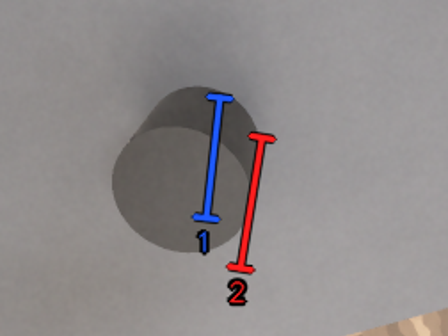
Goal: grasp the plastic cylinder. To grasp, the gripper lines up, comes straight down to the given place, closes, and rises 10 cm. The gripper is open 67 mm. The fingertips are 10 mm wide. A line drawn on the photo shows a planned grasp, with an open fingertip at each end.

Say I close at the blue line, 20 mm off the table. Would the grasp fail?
No.
